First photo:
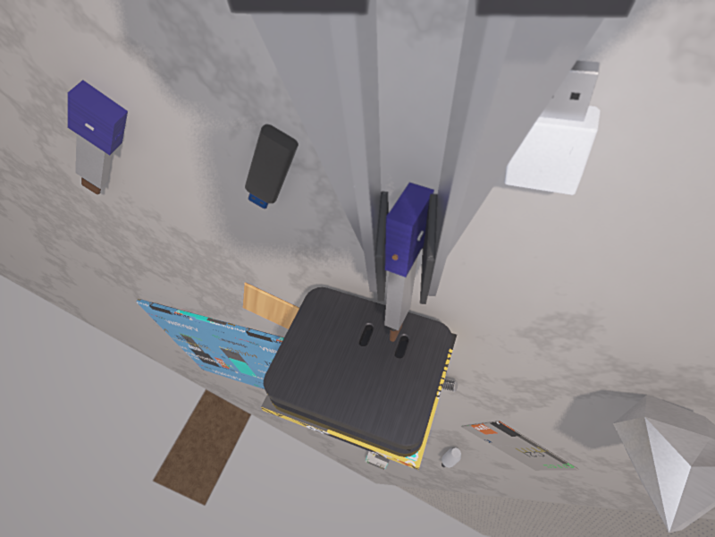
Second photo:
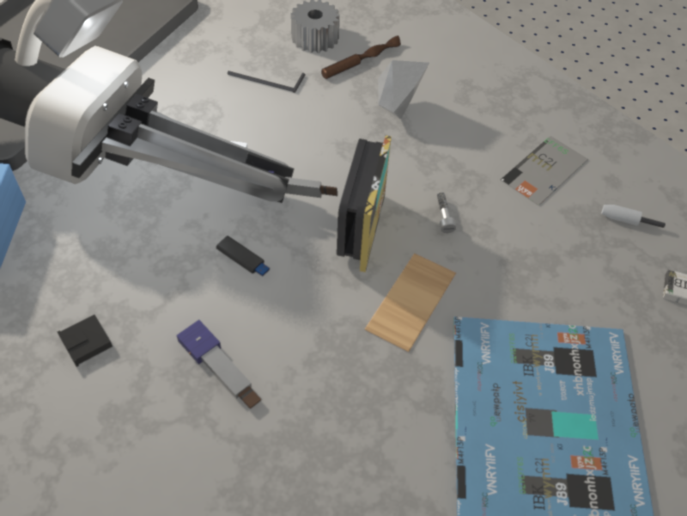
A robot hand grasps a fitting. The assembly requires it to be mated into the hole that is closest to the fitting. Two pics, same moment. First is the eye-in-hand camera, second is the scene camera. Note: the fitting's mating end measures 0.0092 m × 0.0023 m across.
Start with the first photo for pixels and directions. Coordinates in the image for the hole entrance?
(401, 345)
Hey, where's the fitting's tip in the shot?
(395, 332)
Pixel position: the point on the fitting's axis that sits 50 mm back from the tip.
(405, 246)
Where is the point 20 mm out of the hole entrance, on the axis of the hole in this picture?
(403, 322)
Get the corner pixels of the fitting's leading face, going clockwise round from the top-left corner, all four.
(397, 323), (402, 325), (394, 342), (388, 340)
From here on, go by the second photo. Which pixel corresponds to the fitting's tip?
(337, 191)
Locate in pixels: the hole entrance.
(351, 191)
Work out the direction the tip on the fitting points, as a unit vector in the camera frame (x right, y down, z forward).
[0.97, 0.14, -0.19]
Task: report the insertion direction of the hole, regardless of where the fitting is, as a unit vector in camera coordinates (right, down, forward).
[0.98, 0.19, -0.10]
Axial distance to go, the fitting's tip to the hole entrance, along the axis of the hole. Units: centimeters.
1.0 cm
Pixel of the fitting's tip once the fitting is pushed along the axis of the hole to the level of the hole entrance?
(351, 194)
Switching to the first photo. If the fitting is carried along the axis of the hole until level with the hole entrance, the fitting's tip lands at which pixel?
(395, 343)
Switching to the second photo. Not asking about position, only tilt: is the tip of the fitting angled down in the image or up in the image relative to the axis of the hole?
Up
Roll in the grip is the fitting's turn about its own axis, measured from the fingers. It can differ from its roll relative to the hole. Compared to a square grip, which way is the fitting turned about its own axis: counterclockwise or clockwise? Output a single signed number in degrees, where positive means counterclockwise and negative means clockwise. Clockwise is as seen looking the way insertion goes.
-20
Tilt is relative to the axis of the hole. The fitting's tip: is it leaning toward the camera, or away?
toward
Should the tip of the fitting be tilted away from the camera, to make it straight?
Yes
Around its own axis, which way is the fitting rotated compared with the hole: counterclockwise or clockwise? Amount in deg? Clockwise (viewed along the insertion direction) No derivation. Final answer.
Clockwise, 5°
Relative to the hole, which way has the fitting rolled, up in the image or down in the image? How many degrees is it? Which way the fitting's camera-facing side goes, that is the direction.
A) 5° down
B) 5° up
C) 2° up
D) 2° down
A
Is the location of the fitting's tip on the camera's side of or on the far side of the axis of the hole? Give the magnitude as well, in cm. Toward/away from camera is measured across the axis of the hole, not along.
Camera's side, 0.2 cm
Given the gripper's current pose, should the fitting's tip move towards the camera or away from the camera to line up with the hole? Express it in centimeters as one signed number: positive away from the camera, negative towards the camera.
0.2
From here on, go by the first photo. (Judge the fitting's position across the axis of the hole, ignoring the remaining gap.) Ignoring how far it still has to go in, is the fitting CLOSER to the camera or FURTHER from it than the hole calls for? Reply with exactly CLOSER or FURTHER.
FURTHER
